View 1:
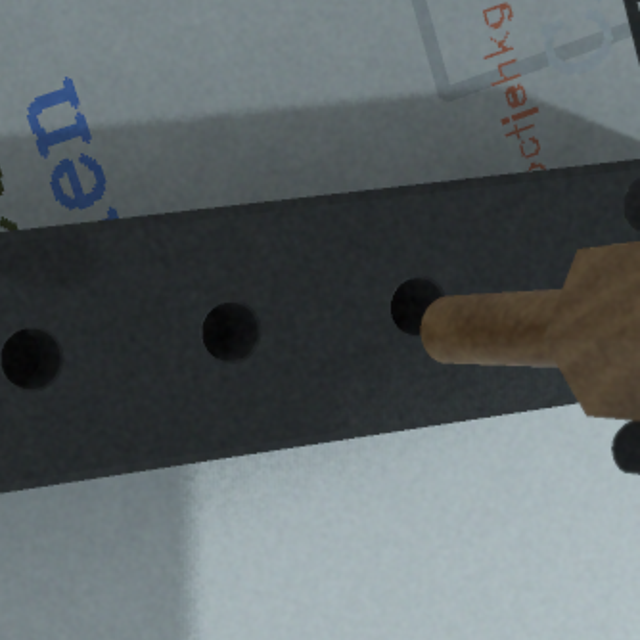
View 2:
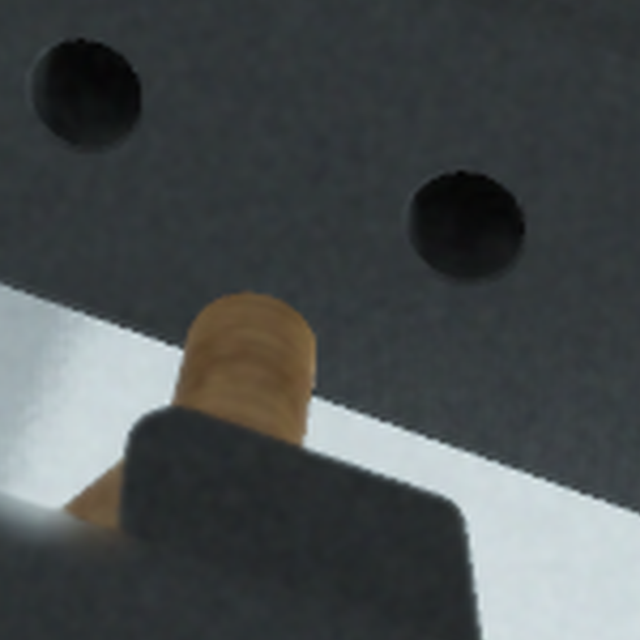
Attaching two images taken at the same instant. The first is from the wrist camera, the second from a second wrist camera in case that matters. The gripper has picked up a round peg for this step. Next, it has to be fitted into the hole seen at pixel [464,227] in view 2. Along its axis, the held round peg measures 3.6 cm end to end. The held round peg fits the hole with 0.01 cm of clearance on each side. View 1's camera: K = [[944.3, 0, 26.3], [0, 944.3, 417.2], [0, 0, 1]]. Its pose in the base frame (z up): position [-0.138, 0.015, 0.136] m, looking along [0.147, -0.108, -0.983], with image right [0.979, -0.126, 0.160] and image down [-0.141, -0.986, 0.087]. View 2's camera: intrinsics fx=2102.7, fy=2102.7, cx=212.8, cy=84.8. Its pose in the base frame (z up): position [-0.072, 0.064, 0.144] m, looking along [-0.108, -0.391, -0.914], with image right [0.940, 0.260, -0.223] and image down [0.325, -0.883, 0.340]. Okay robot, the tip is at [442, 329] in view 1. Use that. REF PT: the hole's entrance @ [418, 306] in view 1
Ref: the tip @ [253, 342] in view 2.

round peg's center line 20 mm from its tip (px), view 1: [603, 327]
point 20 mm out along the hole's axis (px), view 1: [524, 301]
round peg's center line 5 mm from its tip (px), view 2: [243, 389]
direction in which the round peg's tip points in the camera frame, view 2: [0.11, -0.39, 0.92]
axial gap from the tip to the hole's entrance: 19.3 mm
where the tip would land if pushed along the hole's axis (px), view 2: [315, 204]
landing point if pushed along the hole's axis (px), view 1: [352, 330]

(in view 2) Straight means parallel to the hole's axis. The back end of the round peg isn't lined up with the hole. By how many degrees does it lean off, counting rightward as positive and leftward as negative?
+7°

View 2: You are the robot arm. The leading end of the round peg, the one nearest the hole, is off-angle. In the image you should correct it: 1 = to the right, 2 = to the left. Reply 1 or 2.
1

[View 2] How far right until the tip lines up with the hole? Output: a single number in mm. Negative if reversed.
9.2

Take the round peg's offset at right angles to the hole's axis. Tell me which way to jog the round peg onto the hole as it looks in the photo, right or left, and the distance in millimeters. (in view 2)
Right, 9.2 millimeters
